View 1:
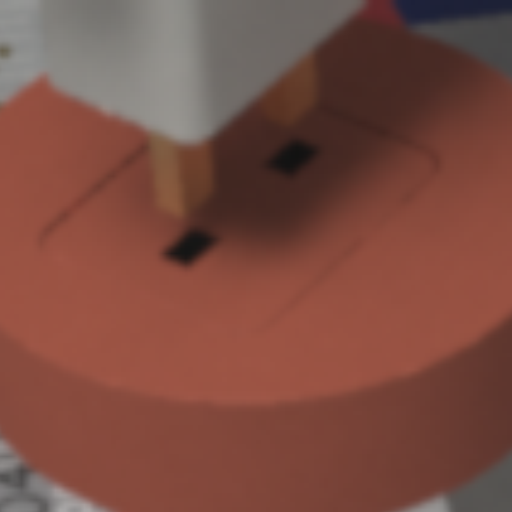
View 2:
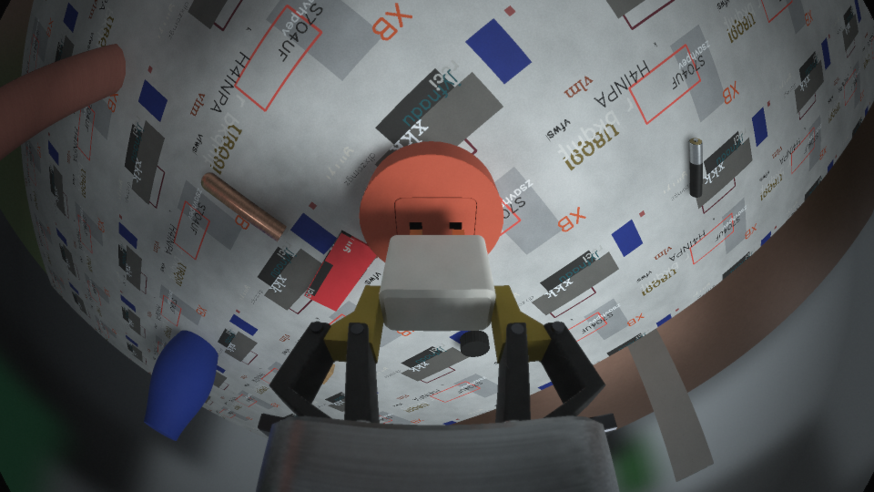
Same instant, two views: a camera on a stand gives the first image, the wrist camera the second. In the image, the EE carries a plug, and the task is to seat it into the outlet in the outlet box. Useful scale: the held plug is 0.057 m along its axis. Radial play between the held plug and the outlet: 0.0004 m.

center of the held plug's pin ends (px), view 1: (239, 156)
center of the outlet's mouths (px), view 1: (242, 201)
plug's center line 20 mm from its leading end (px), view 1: (226, 19)
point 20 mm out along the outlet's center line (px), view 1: (229, 68)
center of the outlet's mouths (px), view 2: (435, 225)
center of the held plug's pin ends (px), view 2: (437, 232)
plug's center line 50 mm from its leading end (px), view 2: (437, 302)
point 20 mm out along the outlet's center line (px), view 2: (435, 247)
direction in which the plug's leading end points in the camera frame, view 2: [0.00, -0.60, 0.80]
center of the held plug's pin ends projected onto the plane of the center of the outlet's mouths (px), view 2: (437, 224)
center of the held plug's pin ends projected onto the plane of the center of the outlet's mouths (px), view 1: (244, 208)
